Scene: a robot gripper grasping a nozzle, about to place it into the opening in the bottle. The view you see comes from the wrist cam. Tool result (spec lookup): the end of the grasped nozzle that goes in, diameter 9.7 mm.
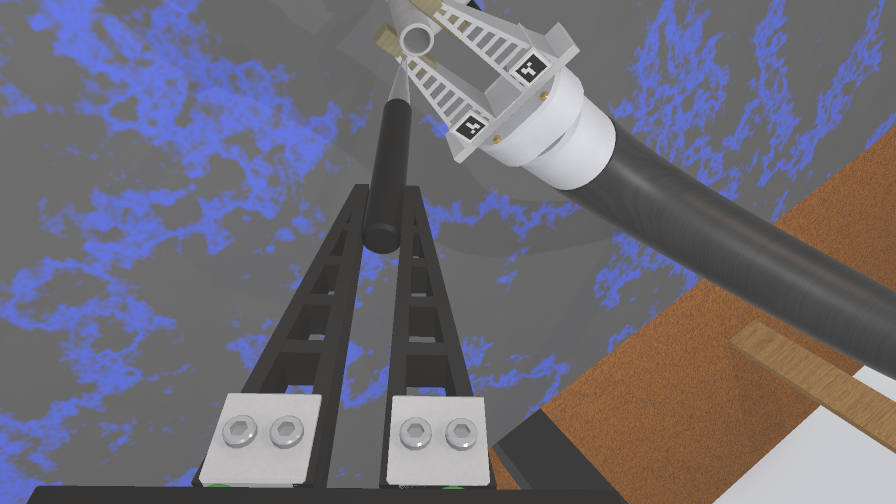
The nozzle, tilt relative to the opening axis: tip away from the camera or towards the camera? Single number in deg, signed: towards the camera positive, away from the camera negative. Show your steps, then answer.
Tip at [404, 58]
50 mm back along its center line: [398, 107]
If it were straight, that would be at [422, 124]
The difference has a component of 21.0 px towards the camera
At about 2.15 px/mm, that's 21.0 / 2.15 = 9.8 mm
Its tail end leans asin(9.8 / 50) = 11° that way, so its tip points away from the camera
Final answer: -11
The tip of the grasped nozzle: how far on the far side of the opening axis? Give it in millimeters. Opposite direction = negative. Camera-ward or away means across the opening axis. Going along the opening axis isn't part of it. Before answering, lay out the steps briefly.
Tip at [404, 58], opening at [417, 40]
Gap along the axis ≈ 1.1 mm
Pushed straight in, it lands at [404, 56]
Its miss has a component of 11.3 px away from the camera
Scale that way ≈ 2.06 px/mm
Offset = 11.3 / 2.06 = 5.5 mm
Final answer: 5.5
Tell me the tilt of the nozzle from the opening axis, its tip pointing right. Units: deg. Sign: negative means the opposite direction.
8
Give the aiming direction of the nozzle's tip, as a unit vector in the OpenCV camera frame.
[-0.01, -0.65, 0.76]
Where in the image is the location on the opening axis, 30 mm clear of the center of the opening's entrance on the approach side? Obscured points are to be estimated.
[428, 77]
